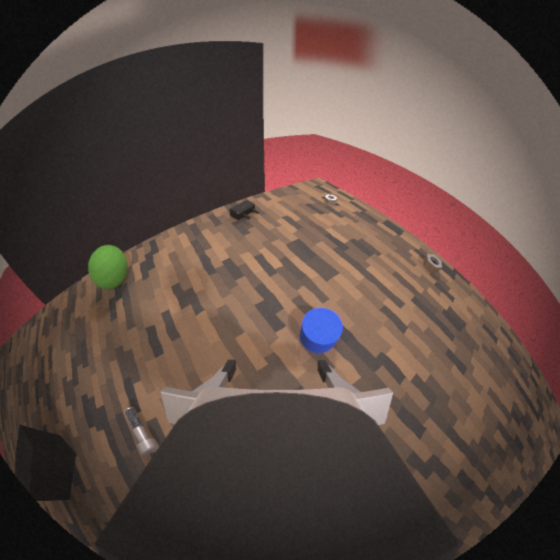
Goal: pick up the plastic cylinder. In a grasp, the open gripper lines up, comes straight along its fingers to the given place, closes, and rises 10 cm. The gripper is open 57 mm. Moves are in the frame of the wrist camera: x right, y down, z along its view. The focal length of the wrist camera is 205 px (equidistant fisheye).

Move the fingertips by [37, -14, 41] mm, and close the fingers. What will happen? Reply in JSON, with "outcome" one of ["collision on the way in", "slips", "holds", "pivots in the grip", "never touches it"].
{"outcome": "holds"}

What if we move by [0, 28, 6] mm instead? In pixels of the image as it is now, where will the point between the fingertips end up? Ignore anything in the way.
[277, 394]

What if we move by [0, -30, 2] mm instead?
[276, 323]

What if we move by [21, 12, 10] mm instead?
[305, 374]

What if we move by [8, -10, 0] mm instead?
[288, 353]

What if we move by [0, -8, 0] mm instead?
[276, 355]

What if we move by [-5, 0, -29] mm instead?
[266, 385]
